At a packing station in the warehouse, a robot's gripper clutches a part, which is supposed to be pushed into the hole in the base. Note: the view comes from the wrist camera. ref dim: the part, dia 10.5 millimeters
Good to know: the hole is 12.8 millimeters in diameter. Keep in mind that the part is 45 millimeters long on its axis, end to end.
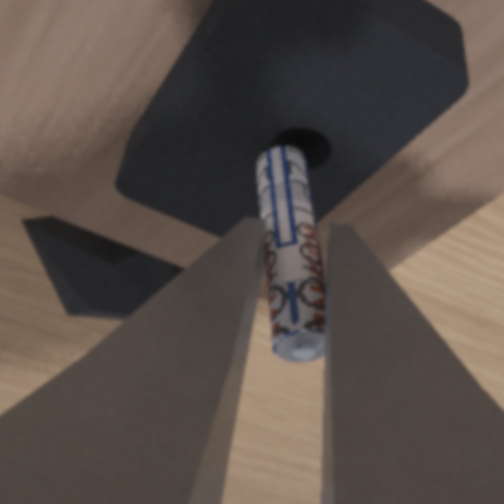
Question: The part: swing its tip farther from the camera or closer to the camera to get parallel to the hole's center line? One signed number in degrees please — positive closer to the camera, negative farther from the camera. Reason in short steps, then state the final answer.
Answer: If it were straight, the part would be seen about 47° from end-on
It's seen about 44° from end-on
Its rear end leans 47 - 44 = 3° closer to the camera, so its tip points farther from the camera
Answer: 3
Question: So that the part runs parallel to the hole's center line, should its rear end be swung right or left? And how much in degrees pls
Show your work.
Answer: Tip at [281, 164]
30 mm back along its center line: [295, 279]
If it were straight, that would be at [267, 285]
The difference has a component of 27.2 px right
At about 5.55 px/mm, that's 27.2 / 5.55 = 4.9 mm
Its rear end leans asin(4.9 / 30) = 9° that way, so its tip points left
Answer: 9 degrees left
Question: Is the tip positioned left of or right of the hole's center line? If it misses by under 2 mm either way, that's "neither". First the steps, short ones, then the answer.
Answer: Tip at [281, 164], hole at [301, 150]
Gap along the axis ≈ 4.6 mm
Pushed straight in, it lands at [283, 148]
Its miss has a component of 18.2 px left
Scale that way ≈ 4.7 px/mm
Offset = 18.2 / 4.7 = 3.9 mm
Answer: left
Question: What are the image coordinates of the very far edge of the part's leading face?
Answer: [280, 181]
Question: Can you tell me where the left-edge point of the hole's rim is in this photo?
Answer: [271, 147]
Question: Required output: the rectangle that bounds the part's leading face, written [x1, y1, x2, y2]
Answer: [257, 146, 305, 181]
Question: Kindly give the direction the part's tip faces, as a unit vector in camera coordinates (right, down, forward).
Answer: [-0.07, -0.75, 0.66]
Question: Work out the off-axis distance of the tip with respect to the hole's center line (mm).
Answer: 3.9
